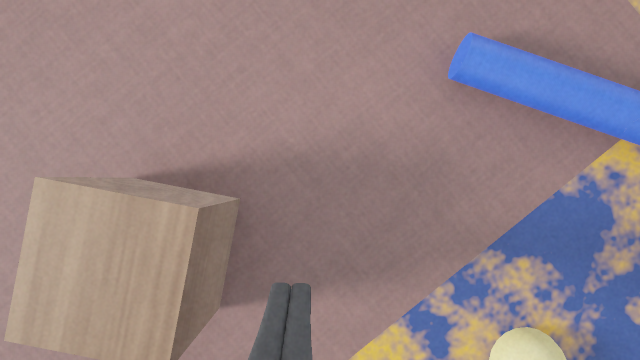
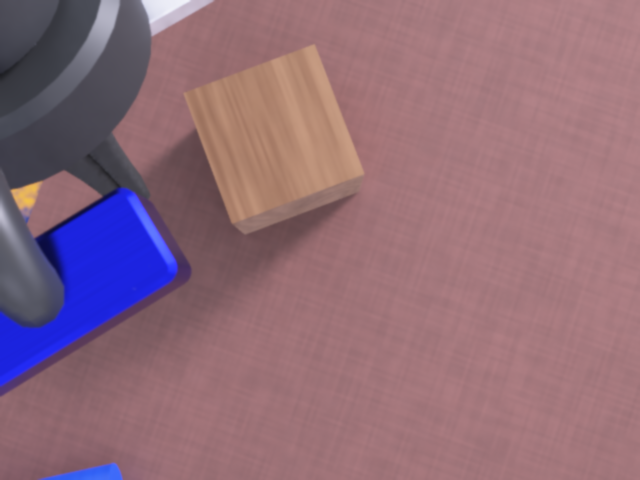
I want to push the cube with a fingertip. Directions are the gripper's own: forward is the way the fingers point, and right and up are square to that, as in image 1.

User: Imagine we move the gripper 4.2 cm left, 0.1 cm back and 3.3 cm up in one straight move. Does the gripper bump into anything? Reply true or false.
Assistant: true
